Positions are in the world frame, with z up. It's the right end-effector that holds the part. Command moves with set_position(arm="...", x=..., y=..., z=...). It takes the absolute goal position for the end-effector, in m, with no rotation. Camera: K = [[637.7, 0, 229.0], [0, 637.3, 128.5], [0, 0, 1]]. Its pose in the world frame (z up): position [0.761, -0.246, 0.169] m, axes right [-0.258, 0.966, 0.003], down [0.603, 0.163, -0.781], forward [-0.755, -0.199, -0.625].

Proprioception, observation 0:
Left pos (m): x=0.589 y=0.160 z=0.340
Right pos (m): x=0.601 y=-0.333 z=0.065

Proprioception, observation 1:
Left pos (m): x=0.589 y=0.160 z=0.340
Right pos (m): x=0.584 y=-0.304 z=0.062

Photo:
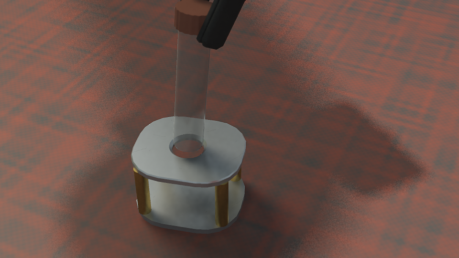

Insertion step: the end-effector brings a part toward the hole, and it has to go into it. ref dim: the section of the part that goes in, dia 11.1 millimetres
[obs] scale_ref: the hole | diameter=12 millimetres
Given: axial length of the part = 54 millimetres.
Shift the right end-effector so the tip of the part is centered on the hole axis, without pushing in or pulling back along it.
set_position(arm="right", x=0.582, y=-0.305, z=0.062)
